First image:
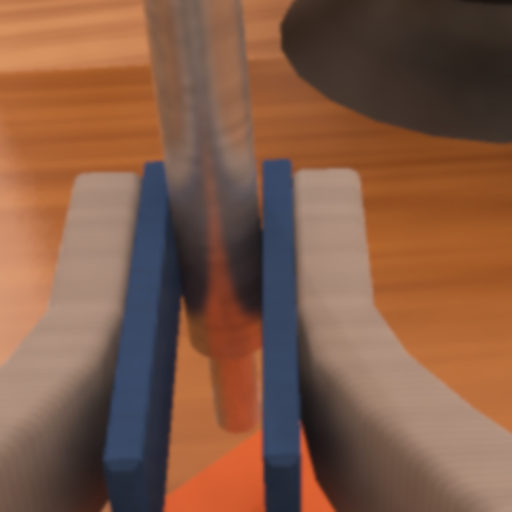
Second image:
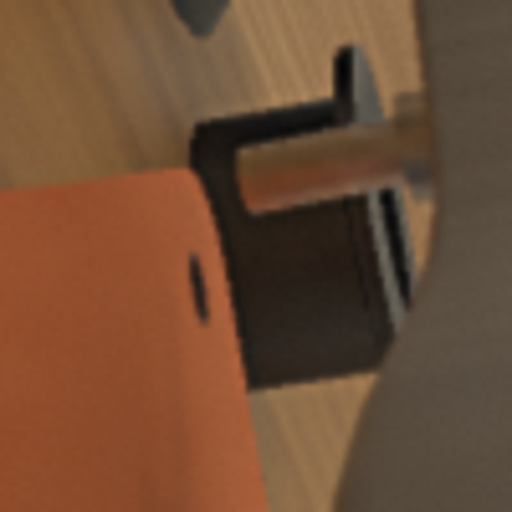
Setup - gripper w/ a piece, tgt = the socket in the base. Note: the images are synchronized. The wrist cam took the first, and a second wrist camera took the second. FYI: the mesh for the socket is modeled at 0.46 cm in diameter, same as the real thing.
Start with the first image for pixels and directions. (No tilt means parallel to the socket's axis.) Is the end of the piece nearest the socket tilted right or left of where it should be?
right

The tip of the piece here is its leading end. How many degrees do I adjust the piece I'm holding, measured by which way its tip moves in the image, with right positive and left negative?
-2°

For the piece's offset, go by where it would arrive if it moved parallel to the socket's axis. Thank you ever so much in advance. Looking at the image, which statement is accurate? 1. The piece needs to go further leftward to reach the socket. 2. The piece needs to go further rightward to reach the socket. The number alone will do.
2

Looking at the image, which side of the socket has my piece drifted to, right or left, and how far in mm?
Left, 9.3 mm

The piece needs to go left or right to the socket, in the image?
Right
